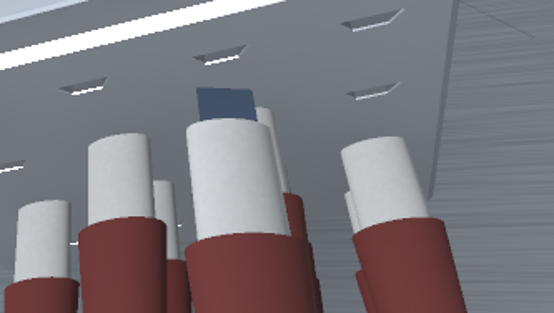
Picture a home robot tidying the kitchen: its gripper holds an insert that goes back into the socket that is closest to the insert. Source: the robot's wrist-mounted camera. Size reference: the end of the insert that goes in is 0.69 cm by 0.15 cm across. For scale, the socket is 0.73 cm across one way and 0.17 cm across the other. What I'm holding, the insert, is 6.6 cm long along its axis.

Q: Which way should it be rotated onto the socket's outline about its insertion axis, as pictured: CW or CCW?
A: CCW
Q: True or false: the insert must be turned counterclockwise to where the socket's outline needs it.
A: True
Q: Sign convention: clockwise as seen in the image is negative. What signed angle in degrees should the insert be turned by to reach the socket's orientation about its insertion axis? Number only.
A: 25
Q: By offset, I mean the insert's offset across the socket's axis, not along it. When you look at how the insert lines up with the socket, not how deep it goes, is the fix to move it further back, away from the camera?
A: Yes
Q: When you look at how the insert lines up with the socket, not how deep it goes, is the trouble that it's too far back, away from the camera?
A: No
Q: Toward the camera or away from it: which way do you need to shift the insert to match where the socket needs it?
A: Away
